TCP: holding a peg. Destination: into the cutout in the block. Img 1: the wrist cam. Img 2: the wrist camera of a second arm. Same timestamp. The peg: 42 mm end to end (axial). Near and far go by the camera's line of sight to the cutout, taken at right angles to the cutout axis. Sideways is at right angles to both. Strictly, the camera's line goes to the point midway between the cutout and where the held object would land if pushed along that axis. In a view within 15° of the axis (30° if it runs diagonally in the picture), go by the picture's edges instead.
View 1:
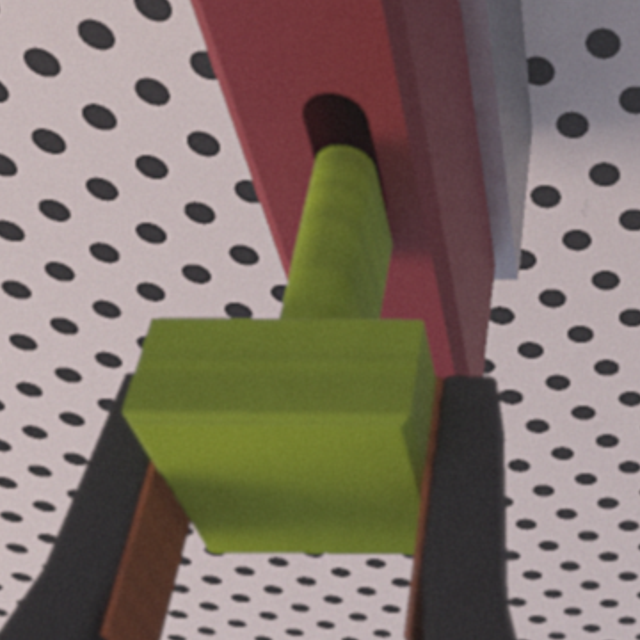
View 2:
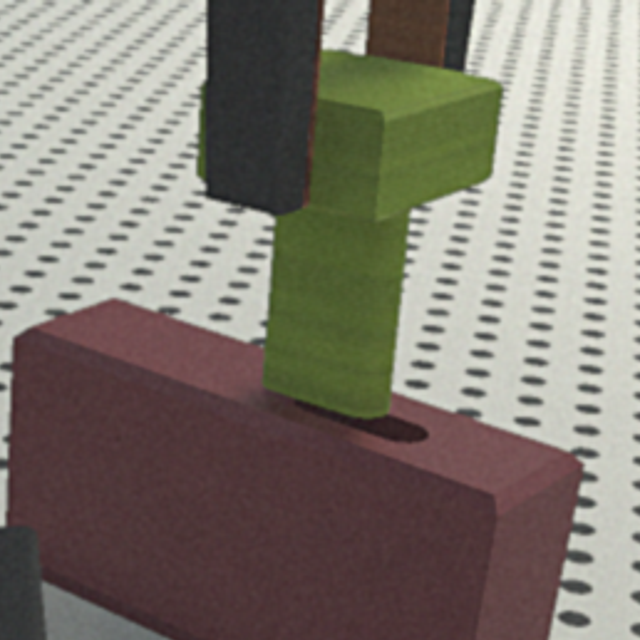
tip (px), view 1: [355, 206]
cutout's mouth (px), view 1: [346, 161]
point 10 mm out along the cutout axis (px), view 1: [332, 218]
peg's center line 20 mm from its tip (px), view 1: [330, 330]
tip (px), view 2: [324, 395]
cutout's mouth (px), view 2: [361, 417]
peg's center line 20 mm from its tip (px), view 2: [338, 251]
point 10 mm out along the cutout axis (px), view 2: [370, 347]
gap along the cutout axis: 1.4 mm
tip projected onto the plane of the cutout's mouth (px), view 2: [323, 404]
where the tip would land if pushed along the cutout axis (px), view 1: [356, 198]
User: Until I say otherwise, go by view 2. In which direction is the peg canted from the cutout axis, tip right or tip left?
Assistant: right
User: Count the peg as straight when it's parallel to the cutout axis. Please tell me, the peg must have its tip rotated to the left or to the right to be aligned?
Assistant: To the left.
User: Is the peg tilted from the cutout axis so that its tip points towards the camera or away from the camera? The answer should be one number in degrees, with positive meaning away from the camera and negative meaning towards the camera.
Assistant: -1
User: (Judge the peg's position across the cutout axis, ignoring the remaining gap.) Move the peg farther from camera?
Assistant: No
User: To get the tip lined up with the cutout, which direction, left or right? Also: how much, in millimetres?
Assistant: 5.2 mm right
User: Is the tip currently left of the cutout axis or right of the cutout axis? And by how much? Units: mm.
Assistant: 5.2 mm left
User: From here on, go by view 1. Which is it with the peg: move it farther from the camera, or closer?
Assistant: Move it closer to the camera, 5.5 mm.
